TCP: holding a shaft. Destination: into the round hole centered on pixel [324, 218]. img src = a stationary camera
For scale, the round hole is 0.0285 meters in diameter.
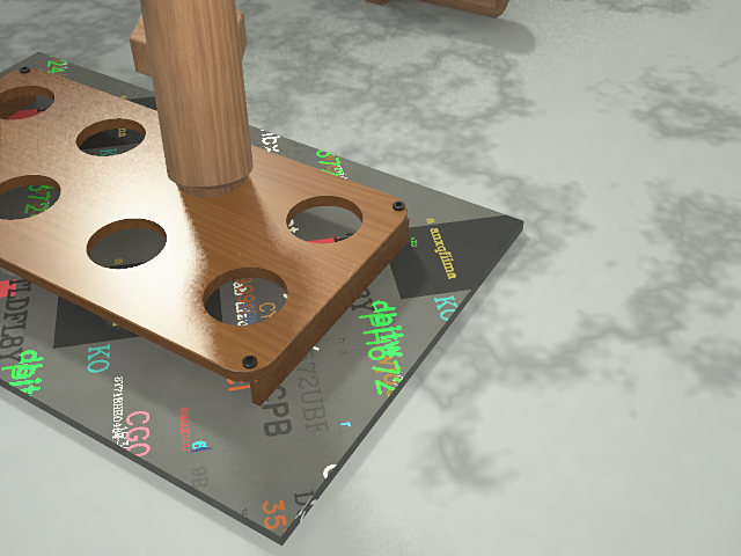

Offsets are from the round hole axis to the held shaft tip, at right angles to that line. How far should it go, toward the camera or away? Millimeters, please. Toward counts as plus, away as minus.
-14 mm
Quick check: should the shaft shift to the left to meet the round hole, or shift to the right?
It should shift to the right.
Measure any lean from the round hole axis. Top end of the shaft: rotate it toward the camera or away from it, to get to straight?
Toward
